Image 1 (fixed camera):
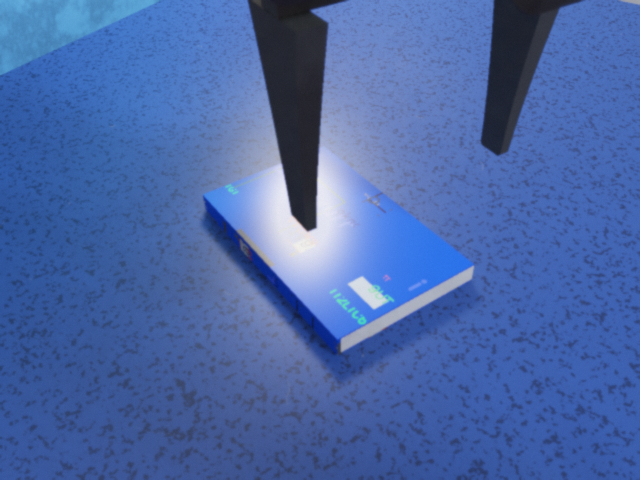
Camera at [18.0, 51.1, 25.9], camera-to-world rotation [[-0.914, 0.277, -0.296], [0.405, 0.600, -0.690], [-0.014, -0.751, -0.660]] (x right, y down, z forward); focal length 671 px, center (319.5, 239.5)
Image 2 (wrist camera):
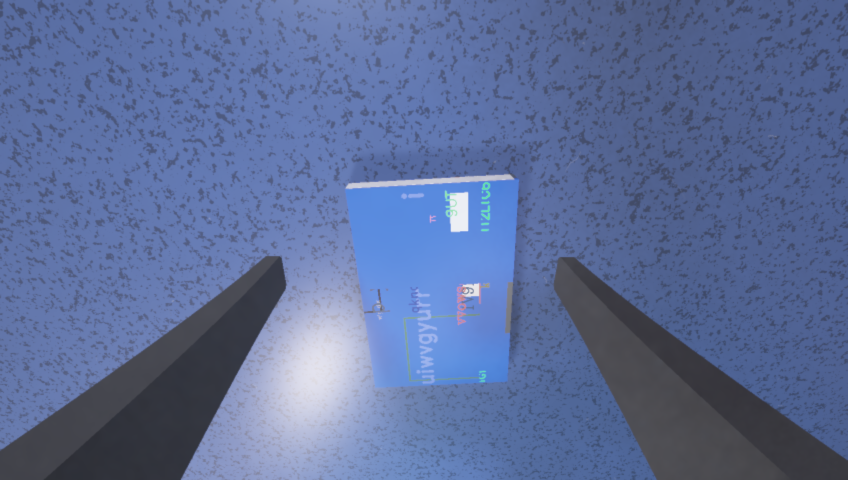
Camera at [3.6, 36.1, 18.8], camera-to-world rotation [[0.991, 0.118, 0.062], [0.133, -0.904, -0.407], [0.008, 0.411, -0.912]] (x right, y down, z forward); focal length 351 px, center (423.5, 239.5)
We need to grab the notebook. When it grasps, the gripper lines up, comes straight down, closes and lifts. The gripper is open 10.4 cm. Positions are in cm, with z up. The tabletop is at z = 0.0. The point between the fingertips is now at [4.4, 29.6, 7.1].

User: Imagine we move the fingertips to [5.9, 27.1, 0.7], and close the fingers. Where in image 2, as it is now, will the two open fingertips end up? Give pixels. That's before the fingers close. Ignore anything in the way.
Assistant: [351, 256] and [530, 256]

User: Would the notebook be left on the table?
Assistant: No
